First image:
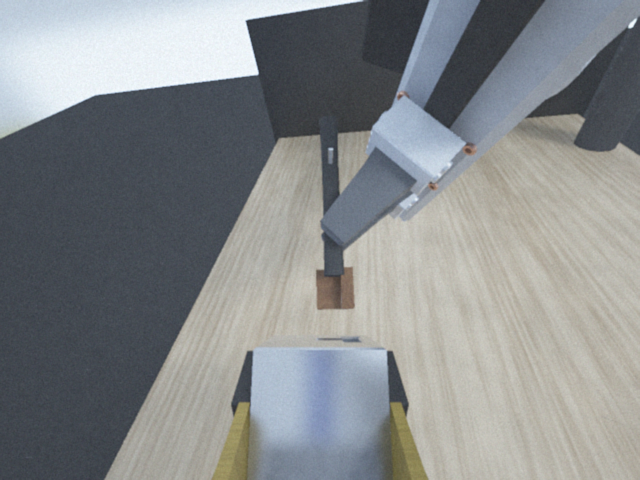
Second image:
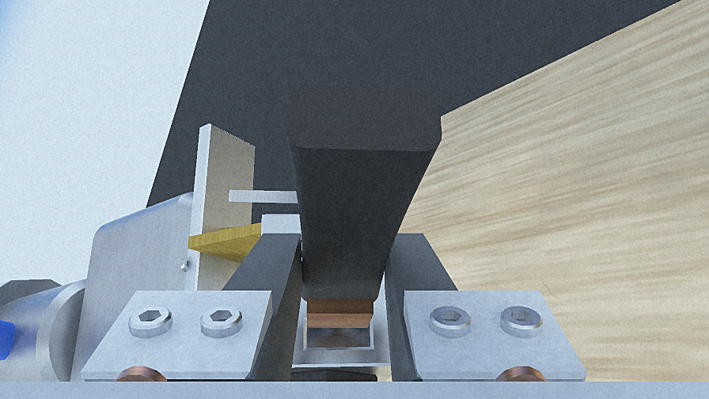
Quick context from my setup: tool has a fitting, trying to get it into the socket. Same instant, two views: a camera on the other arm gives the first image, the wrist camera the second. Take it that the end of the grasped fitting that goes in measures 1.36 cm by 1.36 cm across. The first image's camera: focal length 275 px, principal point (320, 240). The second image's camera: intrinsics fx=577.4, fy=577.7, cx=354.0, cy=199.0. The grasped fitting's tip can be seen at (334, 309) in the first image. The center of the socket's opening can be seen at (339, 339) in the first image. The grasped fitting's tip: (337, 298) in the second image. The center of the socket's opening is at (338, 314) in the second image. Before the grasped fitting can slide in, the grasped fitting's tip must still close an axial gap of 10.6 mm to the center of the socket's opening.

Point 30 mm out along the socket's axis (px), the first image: (338, 258)
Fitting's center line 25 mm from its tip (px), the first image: (332, 244)
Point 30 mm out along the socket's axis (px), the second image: (338, 285)
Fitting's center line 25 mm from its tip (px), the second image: (342, 266)
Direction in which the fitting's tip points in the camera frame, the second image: [-0.06, 0.40, 0.91]
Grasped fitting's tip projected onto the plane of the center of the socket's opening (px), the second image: (337, 308)
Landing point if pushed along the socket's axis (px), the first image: (335, 339)
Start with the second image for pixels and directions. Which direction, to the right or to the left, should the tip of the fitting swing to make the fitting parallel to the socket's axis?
Right
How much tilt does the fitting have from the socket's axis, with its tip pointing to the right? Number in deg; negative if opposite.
-2
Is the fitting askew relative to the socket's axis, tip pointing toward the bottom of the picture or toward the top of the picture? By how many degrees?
1° down
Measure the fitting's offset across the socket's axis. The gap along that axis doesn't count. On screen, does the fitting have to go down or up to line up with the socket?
Down
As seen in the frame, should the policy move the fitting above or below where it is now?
Below
